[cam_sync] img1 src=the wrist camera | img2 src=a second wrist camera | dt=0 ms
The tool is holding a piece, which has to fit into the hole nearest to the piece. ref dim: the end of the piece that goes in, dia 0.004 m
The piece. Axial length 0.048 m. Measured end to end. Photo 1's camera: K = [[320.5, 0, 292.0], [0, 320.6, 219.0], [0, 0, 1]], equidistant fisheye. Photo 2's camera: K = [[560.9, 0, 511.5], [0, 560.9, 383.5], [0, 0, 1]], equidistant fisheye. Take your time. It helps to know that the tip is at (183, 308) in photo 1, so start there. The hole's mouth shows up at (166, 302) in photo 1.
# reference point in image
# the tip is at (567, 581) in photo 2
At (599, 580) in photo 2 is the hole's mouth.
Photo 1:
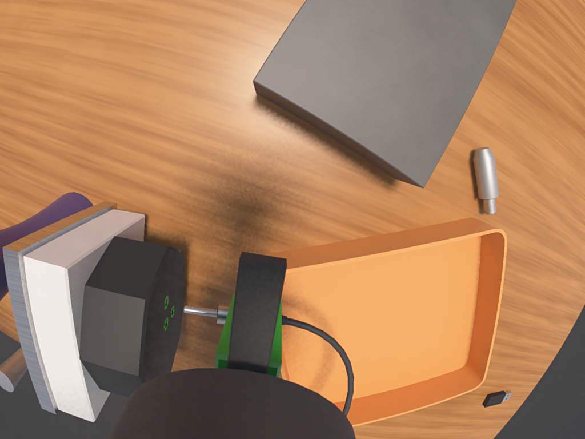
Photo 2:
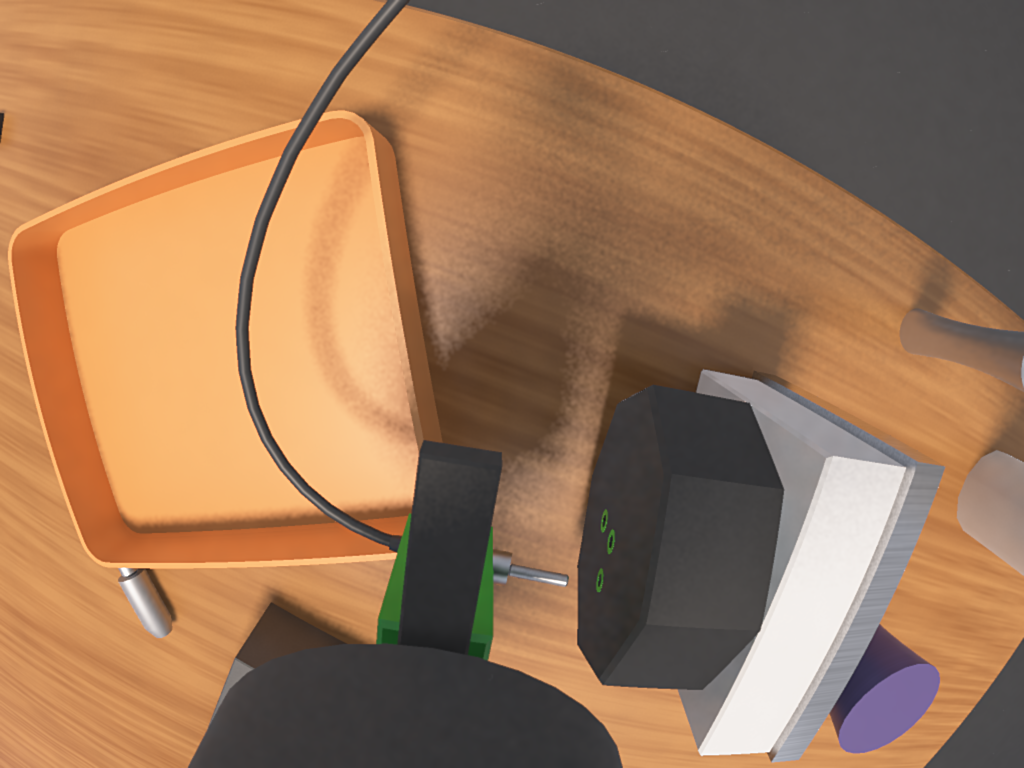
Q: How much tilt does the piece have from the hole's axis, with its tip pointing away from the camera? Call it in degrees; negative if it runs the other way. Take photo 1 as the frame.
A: -5

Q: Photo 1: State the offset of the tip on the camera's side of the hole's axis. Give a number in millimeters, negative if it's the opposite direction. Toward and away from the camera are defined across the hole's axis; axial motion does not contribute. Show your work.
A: Photo 1: tip at (183, 308), hole at (166, 302)
Photo 2: tip at (567, 581), hole at (599, 580)
Let g be the gap along the axis, d the offset away from photo 1's camera, and s the offset downward in photo 1
s ≈ 1.6 mm
In photo 1 it looks 9.5 mm out along the axis: 0.97 g + 0.24 d = 9.5
In photo 2 it looks 1.5 mm across the axis (down is positive): -0.89 d - 0.45 s = 1.5
Solving: g = 10.4 mm, d = -2.5 mm
Answer: 2.5

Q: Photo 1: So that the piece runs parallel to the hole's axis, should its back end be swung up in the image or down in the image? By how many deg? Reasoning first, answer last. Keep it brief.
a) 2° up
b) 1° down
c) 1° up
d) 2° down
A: Tip at (183, 308)
20 mm back along its center line: (221, 314)
If it were straight, that would be at (221, 315)
The difference has a component of 1.4 px up in the image
At about 1.91 px/mm, that's 1.4 / 1.91 = 0.7 mm
Its back end leans asin(0.7 / 20) = 2° that way, so its tip points down in the image
Answer: d
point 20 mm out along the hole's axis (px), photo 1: (202, 309)
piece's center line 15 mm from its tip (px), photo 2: (518, 571)
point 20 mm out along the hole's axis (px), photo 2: (535, 571)
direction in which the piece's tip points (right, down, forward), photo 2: [0.98, 0.20, -0.05]
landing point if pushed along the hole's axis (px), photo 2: (601, 585)
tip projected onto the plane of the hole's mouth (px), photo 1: (164, 305)
